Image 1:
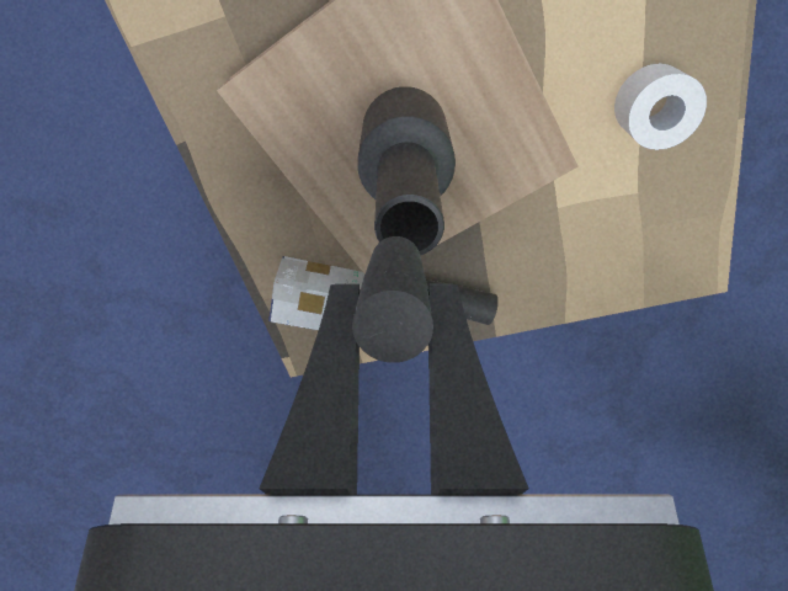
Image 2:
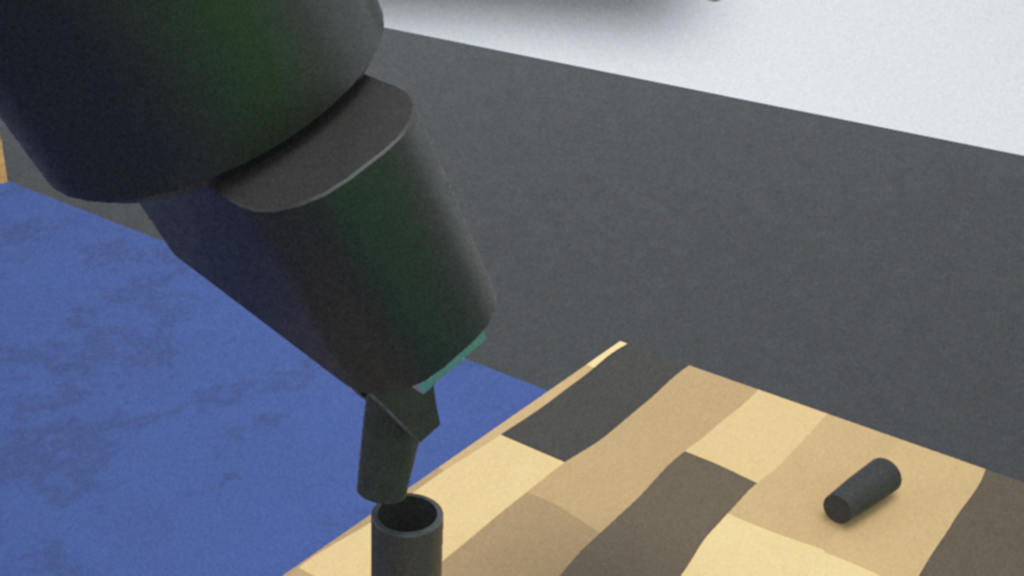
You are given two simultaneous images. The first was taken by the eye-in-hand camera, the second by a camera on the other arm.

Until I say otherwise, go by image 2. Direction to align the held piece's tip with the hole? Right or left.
right
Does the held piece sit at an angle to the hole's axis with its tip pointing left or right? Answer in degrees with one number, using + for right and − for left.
-8
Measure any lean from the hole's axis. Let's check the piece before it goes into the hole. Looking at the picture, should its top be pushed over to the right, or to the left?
Left
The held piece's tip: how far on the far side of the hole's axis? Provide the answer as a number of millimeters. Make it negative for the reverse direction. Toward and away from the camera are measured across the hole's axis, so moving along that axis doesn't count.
0
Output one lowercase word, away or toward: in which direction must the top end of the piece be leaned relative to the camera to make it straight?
toward
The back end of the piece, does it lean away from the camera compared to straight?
Yes
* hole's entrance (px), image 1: (409, 227)
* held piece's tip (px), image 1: (395, 259)
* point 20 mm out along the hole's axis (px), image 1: (411, 264)
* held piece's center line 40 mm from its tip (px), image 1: (392, 324)
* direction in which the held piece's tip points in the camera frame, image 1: [0.02, -0.40, 0.92]
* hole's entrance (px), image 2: (407, 513)
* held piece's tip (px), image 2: (381, 491)
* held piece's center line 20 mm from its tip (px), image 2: (392, 424)
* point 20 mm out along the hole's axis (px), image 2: (408, 451)
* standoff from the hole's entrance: 7 mm
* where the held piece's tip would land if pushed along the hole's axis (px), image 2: (381, 514)
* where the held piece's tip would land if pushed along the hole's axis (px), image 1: (395, 246)
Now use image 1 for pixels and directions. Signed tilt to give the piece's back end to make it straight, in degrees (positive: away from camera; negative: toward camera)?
+11°
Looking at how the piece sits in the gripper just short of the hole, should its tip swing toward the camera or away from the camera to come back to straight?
Its tip should swing 11° toward the camera.
